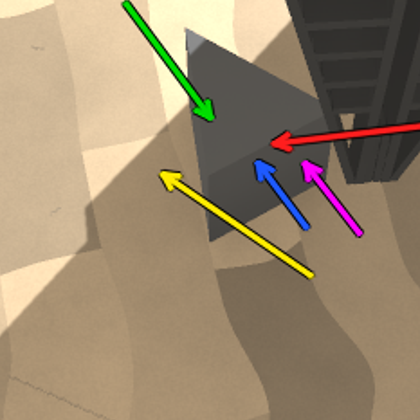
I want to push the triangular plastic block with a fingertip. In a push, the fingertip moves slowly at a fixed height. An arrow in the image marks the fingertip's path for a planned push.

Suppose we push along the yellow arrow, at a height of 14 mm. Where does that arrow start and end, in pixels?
From (310, 275) to (163, 174)

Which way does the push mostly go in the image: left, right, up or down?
left

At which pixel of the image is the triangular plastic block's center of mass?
(241, 138)

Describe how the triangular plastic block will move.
It slides, and turns clockwise by about 50° (seen from above).
